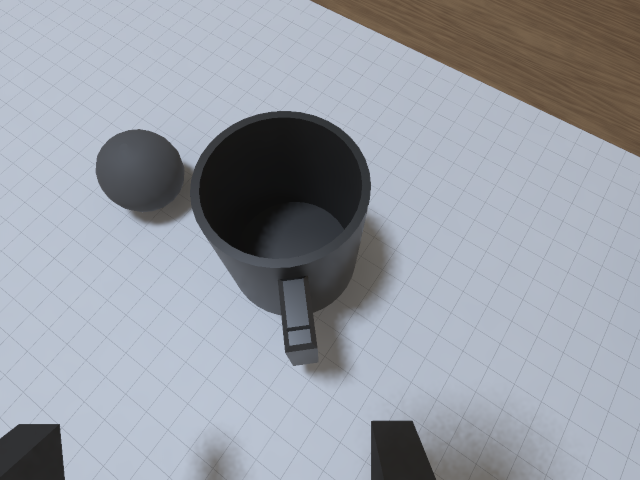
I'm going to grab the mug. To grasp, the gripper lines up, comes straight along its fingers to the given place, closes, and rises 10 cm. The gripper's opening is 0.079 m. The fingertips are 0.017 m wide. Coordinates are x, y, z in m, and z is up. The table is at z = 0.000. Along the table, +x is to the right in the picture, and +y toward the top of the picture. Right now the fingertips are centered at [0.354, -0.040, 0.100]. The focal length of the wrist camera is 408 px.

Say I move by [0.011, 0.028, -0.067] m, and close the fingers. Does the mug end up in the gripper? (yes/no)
yes

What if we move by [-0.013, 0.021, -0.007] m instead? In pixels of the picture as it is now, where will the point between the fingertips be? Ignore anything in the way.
[184, 370]

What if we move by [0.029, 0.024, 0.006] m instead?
[329, 355]

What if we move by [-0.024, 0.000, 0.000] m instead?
[125, 452]
